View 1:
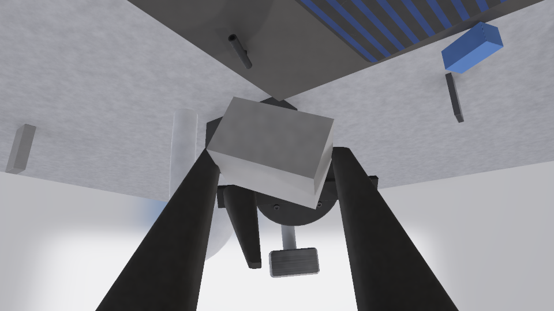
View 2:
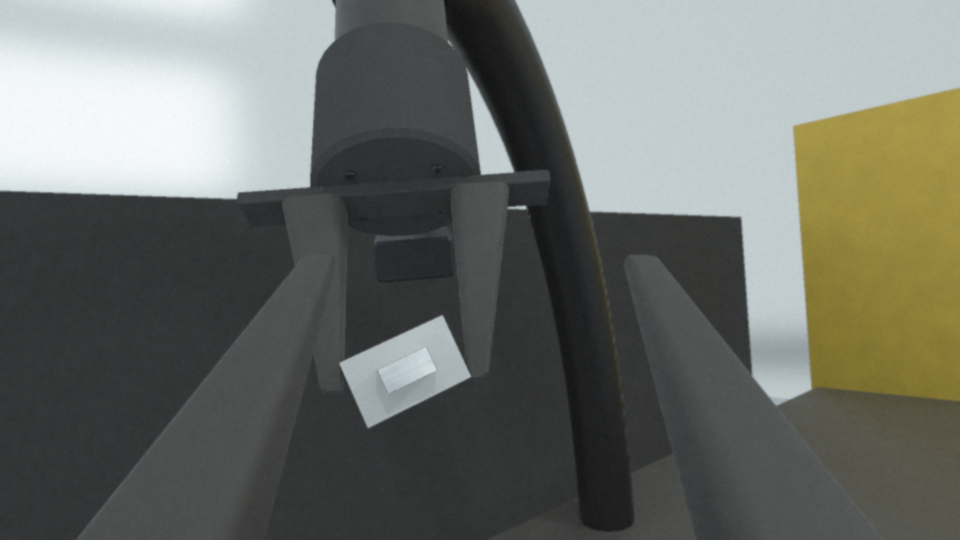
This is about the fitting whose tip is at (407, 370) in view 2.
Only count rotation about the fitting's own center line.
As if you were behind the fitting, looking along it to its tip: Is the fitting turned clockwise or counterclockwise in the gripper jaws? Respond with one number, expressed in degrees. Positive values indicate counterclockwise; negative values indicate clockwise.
-20
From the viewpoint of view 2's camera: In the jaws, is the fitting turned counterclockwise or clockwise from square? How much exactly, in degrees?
counterclockwise, 20 deg
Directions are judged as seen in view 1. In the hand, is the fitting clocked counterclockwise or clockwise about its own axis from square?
clockwise
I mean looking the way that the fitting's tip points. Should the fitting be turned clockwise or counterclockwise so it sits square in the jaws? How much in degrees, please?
counterclockwise, 20 deg
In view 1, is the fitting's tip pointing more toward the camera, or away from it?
away
